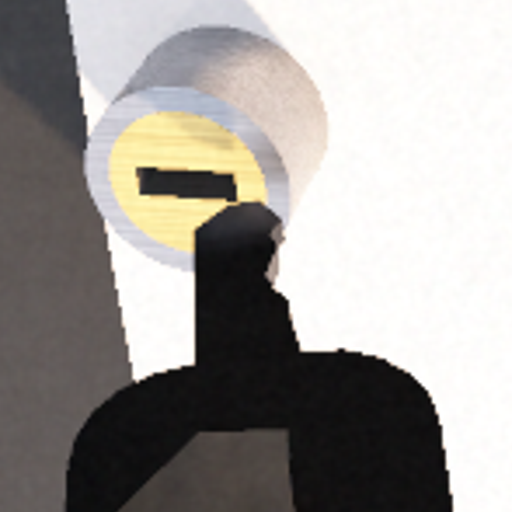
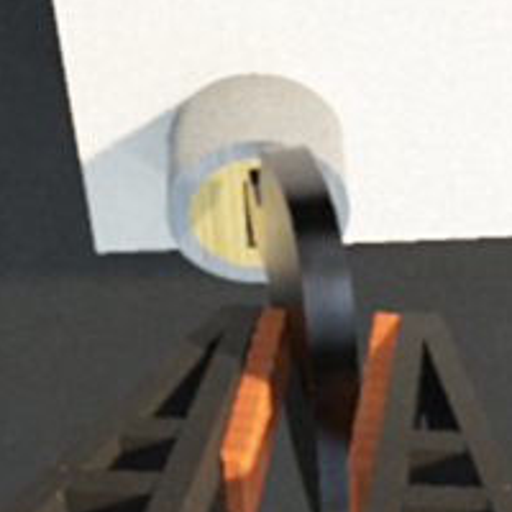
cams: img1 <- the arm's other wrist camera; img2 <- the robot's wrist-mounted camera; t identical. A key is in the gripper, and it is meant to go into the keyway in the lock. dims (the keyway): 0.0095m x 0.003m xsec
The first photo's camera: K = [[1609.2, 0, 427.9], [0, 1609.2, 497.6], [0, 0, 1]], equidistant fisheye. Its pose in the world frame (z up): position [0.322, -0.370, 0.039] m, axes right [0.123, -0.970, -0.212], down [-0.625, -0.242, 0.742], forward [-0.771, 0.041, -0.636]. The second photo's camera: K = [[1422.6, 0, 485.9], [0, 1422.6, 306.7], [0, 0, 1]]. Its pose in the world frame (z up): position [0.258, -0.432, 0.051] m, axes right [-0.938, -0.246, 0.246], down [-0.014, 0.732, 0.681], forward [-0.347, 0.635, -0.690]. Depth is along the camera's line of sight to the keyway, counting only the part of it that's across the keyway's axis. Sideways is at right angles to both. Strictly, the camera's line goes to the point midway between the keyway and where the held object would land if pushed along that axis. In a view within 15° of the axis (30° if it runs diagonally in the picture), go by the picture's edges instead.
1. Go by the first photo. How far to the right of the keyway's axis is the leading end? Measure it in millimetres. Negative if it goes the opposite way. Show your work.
Leading end at (245, 213), keyway at (186, 183)
Gap along the axis ≈ 3.8 mm
Pushed straight in, it lands at (259, 190)
Its miss has a component of 65.3 px to the right
Scale that way ≈ 11.18 px/mm
Offset = 65.3 / 11.18 = 5.8 mm
Answer: +5.8
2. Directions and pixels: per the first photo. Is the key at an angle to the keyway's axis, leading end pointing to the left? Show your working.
Leading end at (245, 213)
20 mm back along its center line: (251, 373)
If it were straight, that would be at (167, 350)
The difference has a component of 83.9 px to the right
At about 12.87 px/mm, that's 83.9 / 12.87 = 6.5 mm
Its tail end leans asin(6.5 / 20) = 19° that way, so its leading end points to the left
Answer: Yes
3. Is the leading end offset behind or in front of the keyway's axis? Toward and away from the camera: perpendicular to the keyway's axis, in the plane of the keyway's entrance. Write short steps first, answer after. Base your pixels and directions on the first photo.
The first photo: leading end at (245, 213), keyway at (186, 183)
The second photo: leading end at (258, 187), keyway at (259, 214)
Let g be the gap along the axis, d the offset away from the first photo's camera, and s the offset to the right in the first photo
s ≈ 5.8 mm
In the first photo it looks -0.6 mm out along the axis: 0.61 g + 0.79 d - 0.03 s = -0.6
In the second photo it looks 0.0 mm across the axis (right is positive): 0.85 d + 0.52 s = 0.0
Solving: g = 3.9 mm, d = -3.5 mm
Answer: In front
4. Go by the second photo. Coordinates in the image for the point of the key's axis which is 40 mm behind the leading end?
(321, 365)
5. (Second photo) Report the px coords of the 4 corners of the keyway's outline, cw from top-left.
(242, 180), (272, 179), (275, 247), (247, 248)
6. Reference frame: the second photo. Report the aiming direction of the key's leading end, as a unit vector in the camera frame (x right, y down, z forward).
[-0.26, -0.42, 0.87]
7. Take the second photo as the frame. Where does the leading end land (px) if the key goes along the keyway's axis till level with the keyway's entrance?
(258, 163)
